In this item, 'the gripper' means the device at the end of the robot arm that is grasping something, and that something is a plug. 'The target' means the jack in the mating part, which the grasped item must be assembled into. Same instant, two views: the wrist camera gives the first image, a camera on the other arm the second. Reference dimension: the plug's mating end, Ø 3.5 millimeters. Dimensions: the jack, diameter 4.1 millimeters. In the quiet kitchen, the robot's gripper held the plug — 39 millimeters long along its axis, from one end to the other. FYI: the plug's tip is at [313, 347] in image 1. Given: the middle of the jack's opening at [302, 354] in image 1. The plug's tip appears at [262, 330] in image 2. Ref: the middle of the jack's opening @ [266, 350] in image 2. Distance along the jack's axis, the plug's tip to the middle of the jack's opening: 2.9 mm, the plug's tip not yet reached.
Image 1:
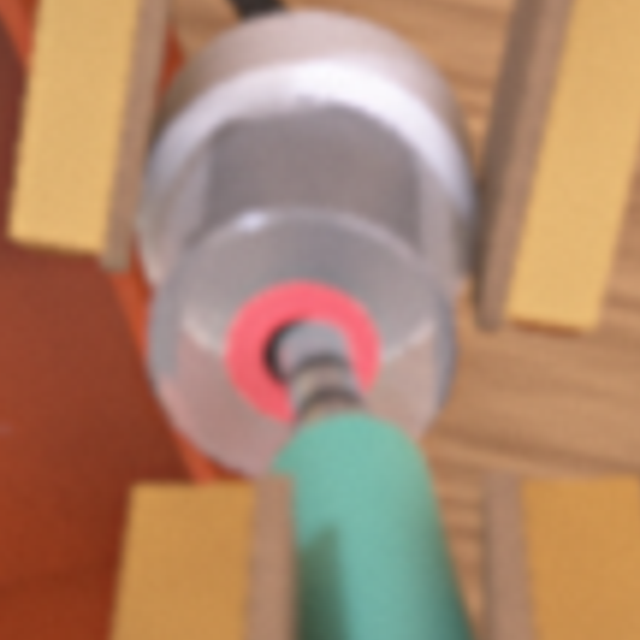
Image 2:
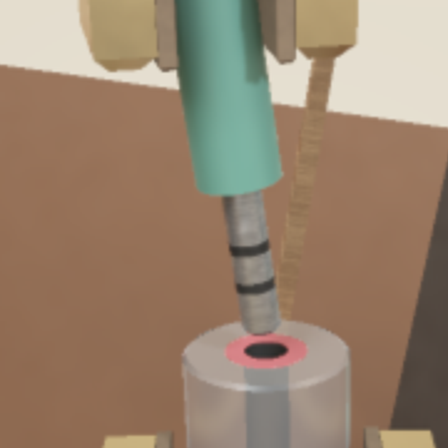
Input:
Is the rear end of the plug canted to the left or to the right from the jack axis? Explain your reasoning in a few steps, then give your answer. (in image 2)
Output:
Tip at [262, 330]
20 mm back along its center line: [228, 110]
If it were straight, that would be at [257, 107]
The difference has a component of 29.6 px to the left
At about 12.16 px/mm, that's 29.6 / 12.16 = 2.4 mm
Its rear end leans asin(2.4 / 20) = 7° that way, so its tip points to the right
=> Left
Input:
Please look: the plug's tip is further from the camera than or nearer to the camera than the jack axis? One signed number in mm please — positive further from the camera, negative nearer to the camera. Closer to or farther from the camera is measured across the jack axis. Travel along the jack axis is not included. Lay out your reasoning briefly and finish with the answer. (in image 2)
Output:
Image 2: tip at [262, 330], jack at [266, 350]
Image 1: tip at [313, 347], jack at [302, 354]
Let g be the gap along the axis, d the offset away from image 2's camera, and s the offset to the right in image 2
s ≈ -0.3 mm
In image 2 it looks 1.8 mm out along the axis: 0.91 g + 0.41 d = 1.8
In image 1 it looks -0.4 mm out along the axis: 0.45 g + 0.89 d - 0.11 s = -0.4
Solving: g = 2.8 mm, d = -1.9 mm
=> -1.9
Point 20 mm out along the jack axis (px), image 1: [294, 558]
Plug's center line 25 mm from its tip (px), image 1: [379, 617]
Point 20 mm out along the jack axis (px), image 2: [261, 135]
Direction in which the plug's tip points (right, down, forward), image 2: [0.14, 0.87, 0.47]
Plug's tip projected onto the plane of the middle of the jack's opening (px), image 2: [263, 359]
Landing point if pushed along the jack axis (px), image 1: [314, 321]
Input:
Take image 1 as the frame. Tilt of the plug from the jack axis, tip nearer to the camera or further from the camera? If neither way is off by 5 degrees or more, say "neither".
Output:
neither
